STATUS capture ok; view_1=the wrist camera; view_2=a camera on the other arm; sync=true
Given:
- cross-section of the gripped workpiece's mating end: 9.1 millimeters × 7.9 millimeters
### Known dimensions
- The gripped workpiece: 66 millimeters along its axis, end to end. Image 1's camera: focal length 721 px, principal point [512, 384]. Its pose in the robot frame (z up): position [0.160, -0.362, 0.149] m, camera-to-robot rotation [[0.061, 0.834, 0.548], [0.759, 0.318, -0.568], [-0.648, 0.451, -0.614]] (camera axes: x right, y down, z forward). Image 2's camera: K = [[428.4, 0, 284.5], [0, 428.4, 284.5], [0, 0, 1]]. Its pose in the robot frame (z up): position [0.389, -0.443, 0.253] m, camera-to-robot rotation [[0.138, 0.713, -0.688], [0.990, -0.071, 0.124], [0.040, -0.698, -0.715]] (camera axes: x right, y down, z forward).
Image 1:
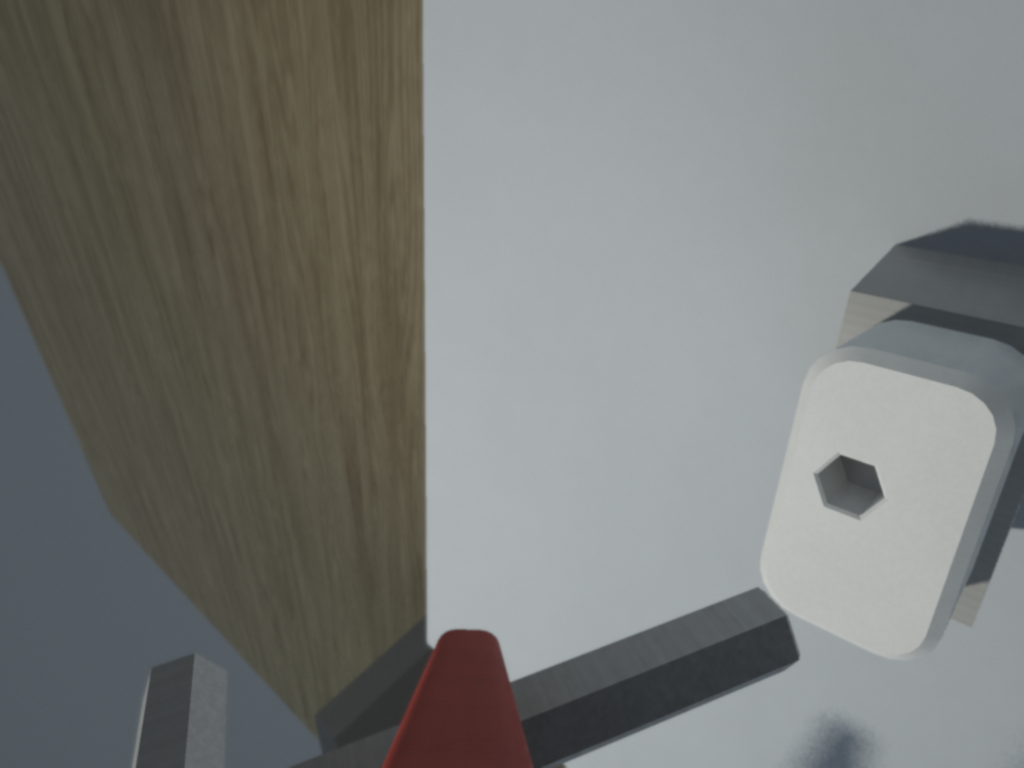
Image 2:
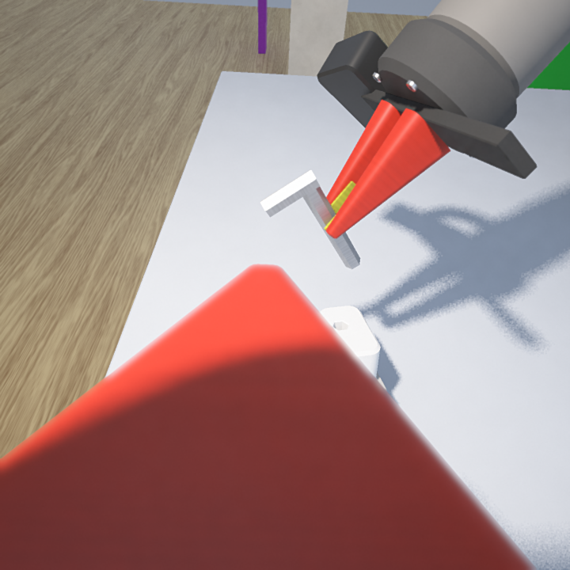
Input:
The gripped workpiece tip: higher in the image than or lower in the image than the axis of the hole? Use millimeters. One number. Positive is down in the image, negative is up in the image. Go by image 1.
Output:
0.3

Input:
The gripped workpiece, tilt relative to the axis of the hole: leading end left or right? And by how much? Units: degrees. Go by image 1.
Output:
Right, 31.6 degrees

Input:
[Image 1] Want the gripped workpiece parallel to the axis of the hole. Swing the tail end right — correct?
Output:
Yes

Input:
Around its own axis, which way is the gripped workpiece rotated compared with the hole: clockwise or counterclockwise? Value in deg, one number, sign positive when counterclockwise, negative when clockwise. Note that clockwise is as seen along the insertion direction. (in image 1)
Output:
2.6

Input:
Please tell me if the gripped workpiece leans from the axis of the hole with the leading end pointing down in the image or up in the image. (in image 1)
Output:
Up

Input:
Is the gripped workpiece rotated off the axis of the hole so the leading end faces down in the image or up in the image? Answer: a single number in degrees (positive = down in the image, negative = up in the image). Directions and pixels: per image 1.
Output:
-11.0
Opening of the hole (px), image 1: [849, 486]
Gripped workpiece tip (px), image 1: [775, 627]
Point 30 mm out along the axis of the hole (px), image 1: [772, 566]
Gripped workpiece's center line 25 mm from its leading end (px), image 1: [556, 715]
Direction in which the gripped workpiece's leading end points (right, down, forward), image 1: [0.94, -0.27, 0.22]
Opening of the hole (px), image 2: [340, 325]
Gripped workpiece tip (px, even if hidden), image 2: [353, 263]
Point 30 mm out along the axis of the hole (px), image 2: [344, 281]
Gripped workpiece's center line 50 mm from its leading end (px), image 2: [316, 200]
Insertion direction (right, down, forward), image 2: [0.00, 0.86, 0.52]
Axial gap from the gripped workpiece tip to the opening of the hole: 41.1 mm
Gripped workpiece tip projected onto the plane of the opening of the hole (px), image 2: [348, 324]
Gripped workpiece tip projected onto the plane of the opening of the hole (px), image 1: [882, 496]
